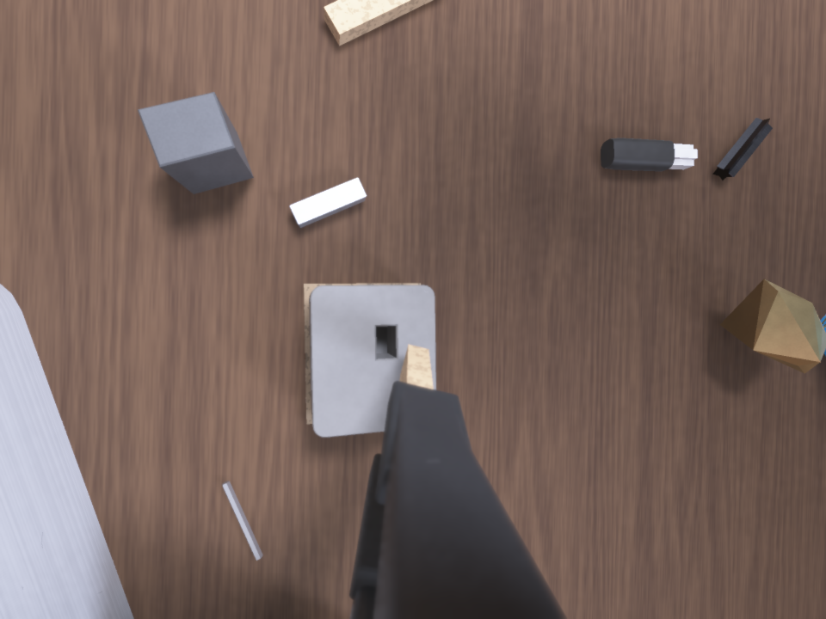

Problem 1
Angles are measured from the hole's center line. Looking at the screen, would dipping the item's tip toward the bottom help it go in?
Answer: Yes

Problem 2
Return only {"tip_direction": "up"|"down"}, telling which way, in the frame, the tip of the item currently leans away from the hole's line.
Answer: {"tip_direction": "up"}

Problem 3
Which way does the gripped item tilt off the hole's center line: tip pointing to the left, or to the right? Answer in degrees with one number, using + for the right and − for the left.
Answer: 15

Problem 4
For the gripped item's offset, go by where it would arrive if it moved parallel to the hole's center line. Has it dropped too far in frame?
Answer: Yes

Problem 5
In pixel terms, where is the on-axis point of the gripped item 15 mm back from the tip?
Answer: [414, 376]

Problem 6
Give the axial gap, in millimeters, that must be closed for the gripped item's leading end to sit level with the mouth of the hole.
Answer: Unclear when looking along the axis: probably 0 to 17 mm. A look from the side would settle it.

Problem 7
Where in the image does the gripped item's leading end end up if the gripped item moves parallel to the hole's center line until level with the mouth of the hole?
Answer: [407, 358]

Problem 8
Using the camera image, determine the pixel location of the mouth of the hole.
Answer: [386, 342]

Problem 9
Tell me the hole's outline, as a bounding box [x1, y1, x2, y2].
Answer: [376, 325, 396, 359]

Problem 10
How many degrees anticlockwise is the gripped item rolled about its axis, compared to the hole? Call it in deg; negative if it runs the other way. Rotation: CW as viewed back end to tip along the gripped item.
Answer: -13

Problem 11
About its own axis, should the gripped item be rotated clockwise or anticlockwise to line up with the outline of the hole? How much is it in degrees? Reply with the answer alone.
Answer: Anticlockwise, 13°

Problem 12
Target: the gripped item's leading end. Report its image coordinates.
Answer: [414, 362]

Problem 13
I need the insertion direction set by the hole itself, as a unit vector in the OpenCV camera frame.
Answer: [-0.27, -0.01, 0.96]

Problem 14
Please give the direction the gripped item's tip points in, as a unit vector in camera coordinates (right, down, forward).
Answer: [0.00, -0.23, 0.97]

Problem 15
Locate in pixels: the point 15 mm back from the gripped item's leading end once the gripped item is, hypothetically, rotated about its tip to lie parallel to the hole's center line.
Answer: [425, 367]

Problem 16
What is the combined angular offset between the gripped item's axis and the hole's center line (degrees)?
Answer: 20°
